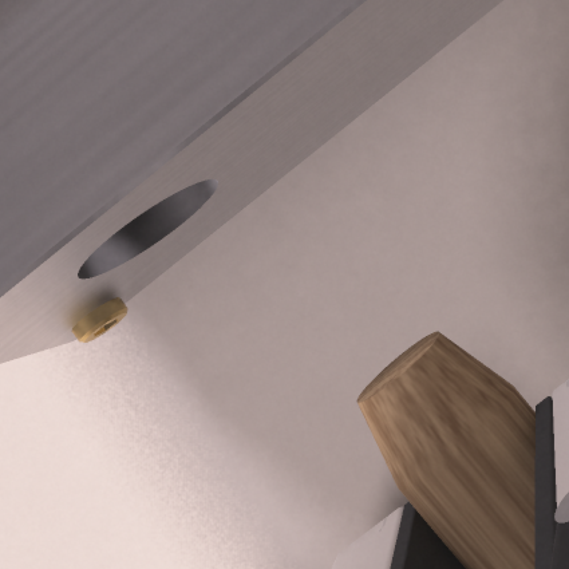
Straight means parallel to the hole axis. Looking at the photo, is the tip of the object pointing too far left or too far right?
It's pointing too far left.
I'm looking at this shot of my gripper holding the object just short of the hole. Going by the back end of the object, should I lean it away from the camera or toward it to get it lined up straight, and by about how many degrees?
Toward the camera, 9°
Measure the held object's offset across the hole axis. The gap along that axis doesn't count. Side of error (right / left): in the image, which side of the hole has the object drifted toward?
Right
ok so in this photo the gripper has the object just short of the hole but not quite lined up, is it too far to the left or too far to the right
too far to the right
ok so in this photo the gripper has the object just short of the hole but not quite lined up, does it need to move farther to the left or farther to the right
farther to the left
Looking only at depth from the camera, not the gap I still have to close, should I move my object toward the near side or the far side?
Toward the far side.
